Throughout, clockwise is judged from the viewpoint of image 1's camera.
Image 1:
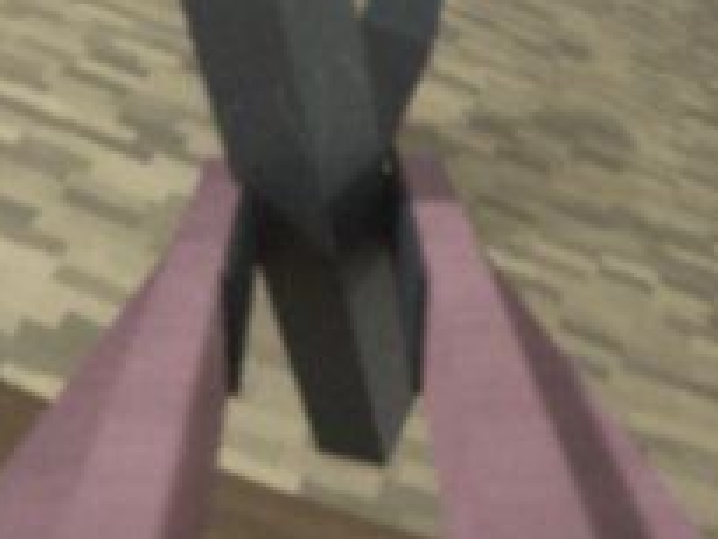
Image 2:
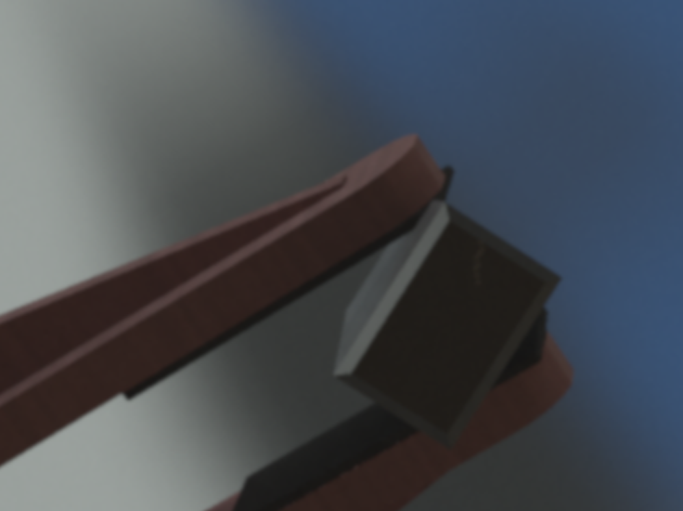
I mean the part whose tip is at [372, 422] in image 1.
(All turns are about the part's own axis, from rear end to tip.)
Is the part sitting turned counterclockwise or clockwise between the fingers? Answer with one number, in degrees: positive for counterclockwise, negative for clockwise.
-23

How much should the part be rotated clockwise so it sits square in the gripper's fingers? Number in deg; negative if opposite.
-23

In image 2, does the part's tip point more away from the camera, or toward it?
Toward
